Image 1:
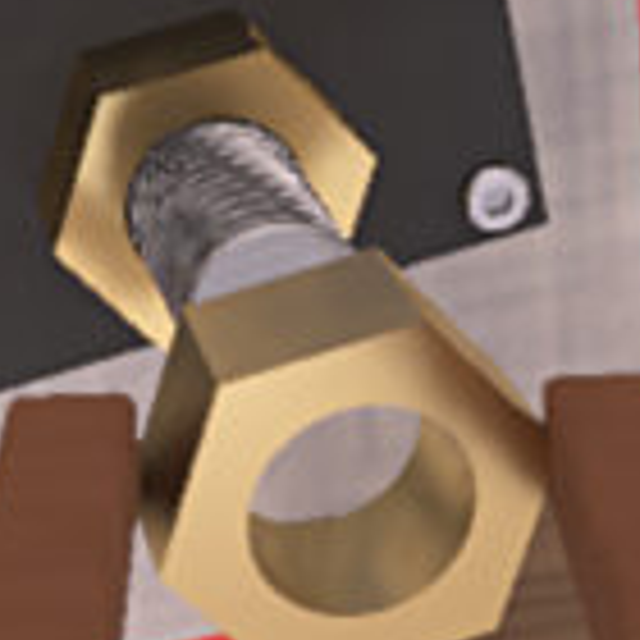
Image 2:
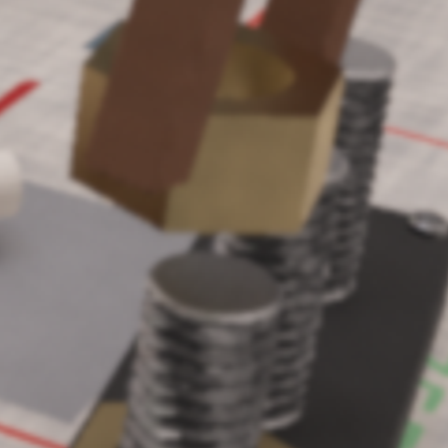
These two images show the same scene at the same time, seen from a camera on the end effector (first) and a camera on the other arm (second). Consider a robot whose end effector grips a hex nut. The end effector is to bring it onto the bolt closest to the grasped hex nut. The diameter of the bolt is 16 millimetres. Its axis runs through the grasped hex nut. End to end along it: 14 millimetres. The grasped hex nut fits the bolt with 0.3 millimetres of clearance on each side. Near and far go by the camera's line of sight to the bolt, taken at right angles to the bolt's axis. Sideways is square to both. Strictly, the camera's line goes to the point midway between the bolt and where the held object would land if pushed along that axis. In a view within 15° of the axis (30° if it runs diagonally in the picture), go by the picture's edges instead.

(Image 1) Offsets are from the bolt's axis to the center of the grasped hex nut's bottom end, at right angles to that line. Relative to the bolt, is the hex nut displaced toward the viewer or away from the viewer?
Away from the viewer
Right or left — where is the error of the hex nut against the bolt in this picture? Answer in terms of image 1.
Left
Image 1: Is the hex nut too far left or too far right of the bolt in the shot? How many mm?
Left, 1.8 mm
